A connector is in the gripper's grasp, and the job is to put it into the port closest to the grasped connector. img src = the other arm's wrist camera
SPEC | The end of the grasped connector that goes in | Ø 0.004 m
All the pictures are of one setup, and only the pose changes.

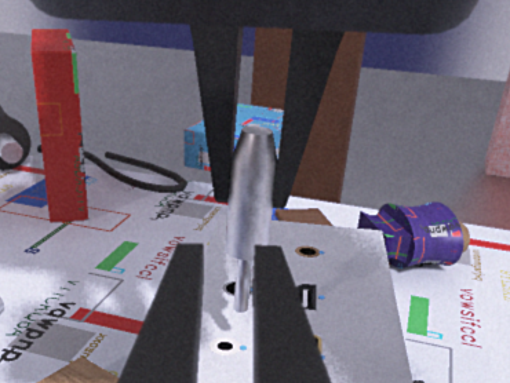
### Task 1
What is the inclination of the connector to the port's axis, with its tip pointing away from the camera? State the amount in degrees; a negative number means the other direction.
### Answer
0
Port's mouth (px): [225, 346]

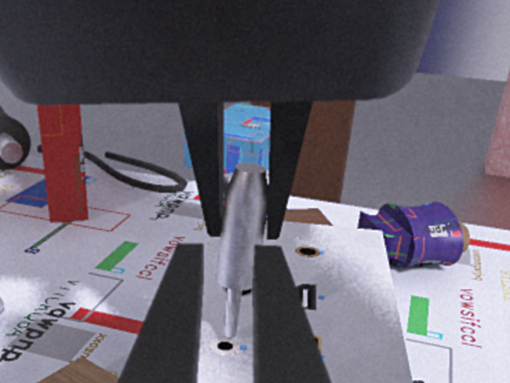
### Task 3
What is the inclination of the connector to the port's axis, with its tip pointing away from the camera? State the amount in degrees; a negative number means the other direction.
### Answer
+1
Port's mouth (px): [225, 346]

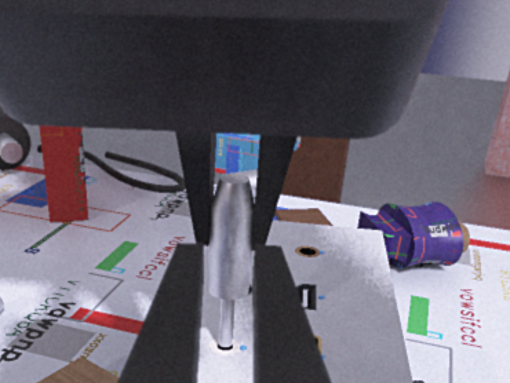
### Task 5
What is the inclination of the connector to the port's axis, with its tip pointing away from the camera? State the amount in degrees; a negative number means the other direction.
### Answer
0
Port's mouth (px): [225, 346]

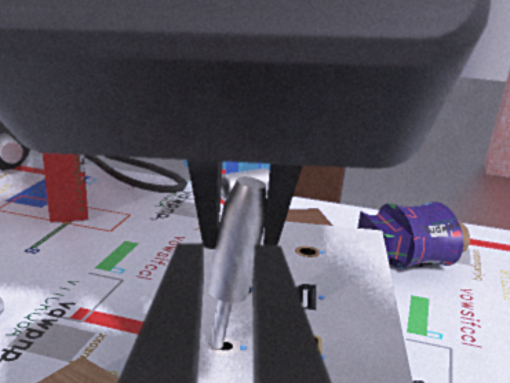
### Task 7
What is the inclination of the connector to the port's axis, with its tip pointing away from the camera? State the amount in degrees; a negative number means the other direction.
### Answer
0
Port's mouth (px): [225, 346]
